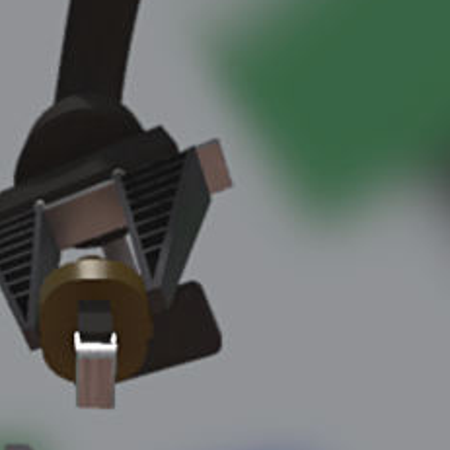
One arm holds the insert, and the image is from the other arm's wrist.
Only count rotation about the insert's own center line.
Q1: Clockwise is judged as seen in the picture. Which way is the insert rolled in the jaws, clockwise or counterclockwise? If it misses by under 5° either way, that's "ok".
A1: Clockwise
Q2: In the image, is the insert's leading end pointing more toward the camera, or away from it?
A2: Toward
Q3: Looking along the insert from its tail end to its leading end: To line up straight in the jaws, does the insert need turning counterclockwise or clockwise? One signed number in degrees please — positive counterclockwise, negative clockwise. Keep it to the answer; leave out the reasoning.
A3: -20
